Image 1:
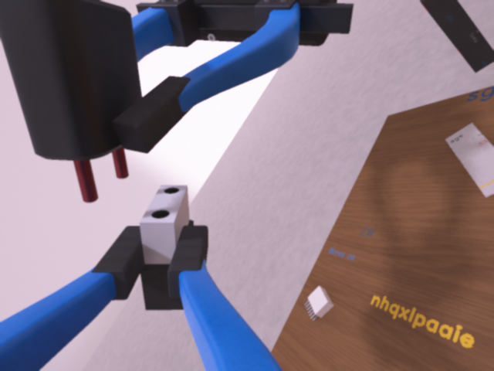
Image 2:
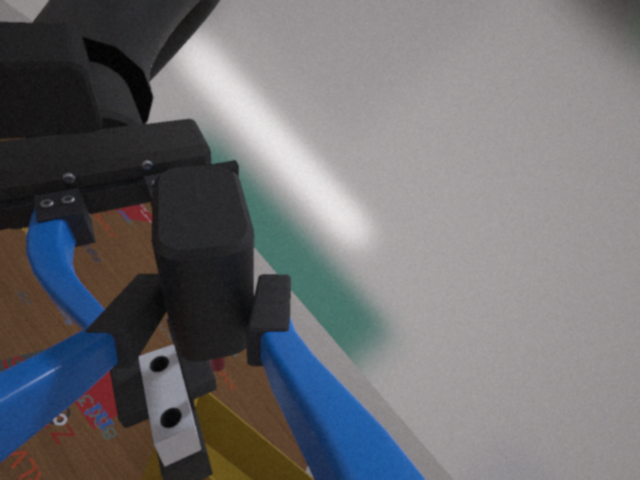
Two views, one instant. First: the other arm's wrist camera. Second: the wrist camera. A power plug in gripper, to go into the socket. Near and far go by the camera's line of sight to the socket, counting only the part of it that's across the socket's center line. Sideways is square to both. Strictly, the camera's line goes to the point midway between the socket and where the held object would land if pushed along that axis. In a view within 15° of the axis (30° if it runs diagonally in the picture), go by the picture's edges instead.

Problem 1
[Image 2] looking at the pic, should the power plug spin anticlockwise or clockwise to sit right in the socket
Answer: anticlockwise
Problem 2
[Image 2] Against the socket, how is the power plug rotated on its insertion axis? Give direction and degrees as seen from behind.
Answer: Clockwise 10°
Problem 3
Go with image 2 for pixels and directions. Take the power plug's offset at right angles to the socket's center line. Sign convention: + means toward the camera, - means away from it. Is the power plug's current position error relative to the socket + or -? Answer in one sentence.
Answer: The error is -.
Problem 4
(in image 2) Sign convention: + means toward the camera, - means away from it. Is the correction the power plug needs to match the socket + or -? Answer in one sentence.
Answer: The correction is +.
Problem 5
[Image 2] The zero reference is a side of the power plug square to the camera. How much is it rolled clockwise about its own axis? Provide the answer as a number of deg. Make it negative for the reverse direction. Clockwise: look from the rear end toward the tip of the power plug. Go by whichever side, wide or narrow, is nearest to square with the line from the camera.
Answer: -1
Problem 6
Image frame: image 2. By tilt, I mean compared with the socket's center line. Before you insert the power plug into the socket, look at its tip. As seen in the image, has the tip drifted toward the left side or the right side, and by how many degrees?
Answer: The left side, 2 degrees
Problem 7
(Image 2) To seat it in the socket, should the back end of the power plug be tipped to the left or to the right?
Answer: left
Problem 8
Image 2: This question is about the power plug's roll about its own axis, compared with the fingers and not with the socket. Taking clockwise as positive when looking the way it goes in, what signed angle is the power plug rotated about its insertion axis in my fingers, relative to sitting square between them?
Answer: -15°
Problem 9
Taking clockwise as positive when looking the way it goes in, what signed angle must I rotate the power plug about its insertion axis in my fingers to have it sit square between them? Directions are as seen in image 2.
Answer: 15°
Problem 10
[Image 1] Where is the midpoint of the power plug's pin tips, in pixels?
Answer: [108, 187]
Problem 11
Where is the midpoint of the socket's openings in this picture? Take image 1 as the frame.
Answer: [166, 201]
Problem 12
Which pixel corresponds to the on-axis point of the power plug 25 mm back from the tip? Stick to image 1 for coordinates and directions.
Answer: [93, 113]
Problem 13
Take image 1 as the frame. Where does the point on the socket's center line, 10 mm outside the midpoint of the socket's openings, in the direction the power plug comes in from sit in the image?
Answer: [164, 176]
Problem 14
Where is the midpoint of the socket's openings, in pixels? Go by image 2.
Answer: [164, 389]
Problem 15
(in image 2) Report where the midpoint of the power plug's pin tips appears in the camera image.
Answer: [214, 340]
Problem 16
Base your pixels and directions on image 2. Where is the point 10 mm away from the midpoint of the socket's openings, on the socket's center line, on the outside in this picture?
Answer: [158, 372]
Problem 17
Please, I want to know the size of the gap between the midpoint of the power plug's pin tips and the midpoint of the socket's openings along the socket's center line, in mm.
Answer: 7.9 mm
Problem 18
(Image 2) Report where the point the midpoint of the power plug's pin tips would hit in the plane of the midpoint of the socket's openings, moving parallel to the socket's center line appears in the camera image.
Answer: [217, 353]
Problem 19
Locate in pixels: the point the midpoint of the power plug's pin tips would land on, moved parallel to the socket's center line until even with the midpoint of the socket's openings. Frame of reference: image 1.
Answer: [112, 208]
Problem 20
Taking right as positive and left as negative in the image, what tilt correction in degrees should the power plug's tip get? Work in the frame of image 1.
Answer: -2°
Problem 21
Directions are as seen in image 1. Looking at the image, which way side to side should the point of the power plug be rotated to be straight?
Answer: Left
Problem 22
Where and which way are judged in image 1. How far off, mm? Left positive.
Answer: 18.6 mm
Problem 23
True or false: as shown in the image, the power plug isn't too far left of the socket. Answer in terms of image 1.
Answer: False
